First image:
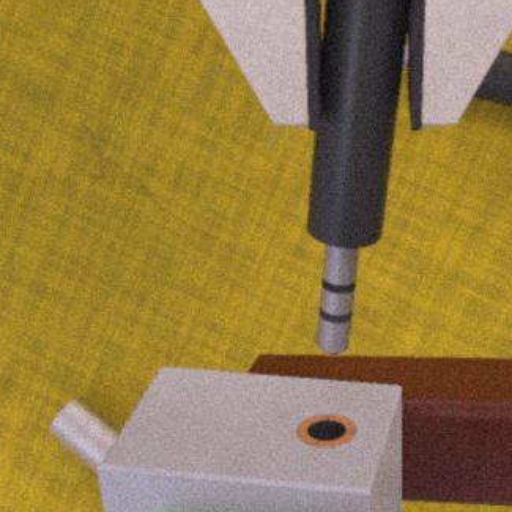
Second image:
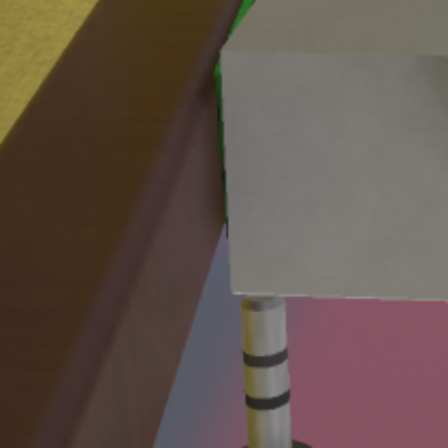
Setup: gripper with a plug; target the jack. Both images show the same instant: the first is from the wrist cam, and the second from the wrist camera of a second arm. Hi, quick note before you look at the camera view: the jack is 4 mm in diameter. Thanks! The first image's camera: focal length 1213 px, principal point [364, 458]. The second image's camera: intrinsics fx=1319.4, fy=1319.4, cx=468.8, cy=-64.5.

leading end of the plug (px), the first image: [332, 348]
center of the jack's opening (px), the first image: [326, 430]
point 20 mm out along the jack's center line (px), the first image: [319, 249]
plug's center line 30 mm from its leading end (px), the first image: [360, 72]
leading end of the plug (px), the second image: [262, 295]
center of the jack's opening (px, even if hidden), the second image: [381, 260]
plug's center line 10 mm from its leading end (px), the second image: [268, 415]
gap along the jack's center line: 4.1 mm
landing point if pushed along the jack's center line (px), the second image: [260, 248]
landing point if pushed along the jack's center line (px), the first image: [333, 381]
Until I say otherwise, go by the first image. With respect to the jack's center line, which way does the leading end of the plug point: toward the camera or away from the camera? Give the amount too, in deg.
away, 4°
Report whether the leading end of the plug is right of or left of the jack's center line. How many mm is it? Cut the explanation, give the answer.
right, 0.9 mm
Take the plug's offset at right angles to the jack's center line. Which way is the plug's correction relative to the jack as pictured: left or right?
Left
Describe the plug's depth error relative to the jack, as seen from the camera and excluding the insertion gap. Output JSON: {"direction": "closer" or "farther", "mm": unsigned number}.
{"direction": "farther", "mm": 9.7}
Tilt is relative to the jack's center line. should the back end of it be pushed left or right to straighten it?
left
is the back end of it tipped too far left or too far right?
right
